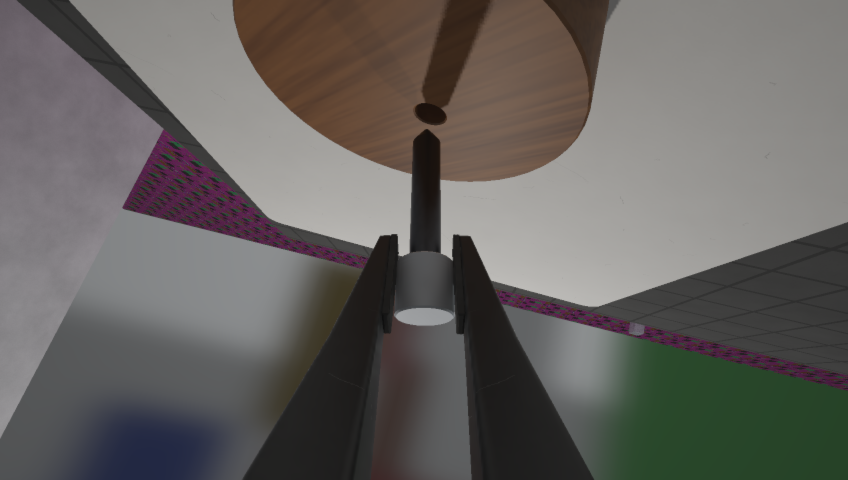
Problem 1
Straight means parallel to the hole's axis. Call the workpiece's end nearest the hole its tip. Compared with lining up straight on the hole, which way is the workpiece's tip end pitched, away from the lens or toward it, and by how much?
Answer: Away from the lens, 13°
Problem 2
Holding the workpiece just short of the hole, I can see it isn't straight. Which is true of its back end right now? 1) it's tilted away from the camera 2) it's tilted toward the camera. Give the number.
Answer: 2
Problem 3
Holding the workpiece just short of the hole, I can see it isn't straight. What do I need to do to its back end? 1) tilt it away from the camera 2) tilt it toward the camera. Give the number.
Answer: 1
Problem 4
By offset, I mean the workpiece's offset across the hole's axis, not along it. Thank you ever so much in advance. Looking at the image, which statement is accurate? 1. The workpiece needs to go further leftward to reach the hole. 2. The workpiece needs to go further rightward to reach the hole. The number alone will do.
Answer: 1
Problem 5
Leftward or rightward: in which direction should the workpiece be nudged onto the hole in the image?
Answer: Leftward
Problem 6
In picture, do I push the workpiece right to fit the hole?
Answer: No
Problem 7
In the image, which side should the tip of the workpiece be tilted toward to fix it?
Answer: Right
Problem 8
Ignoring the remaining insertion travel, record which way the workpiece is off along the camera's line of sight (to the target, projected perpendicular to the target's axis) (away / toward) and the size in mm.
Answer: Away, 2.9 mm
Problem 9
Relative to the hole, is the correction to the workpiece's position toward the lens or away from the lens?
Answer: Toward the lens
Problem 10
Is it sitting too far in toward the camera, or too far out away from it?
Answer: Too far out away from it
